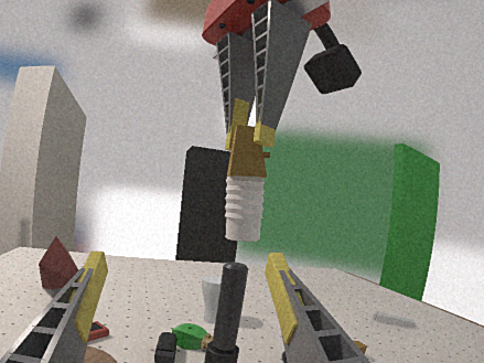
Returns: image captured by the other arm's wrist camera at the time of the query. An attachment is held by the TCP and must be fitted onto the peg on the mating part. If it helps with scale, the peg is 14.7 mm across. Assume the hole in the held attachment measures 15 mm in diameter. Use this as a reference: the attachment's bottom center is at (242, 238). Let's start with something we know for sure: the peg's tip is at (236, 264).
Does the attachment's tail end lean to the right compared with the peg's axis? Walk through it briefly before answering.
Bottom at (242, 238)
50 mm back along its center line: (246, 149)
If it were straight, that would be at (251, 151)
The difference has a component of 5.9 px to the left
At about 1.78 px/mm, that's 5.9 / 1.78 = 3.3 mm
Its tail end leans asin(3.3 / 50) = 4° that way, so its bottom points to the right
Answer: No
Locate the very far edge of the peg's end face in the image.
(236, 262)
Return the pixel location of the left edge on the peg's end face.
(226, 262)
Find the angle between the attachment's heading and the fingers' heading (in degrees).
9°
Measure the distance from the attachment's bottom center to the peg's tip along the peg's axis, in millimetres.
14.8 mm
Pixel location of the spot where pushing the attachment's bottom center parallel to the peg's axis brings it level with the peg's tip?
(239, 264)
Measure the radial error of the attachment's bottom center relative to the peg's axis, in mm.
2.1 mm
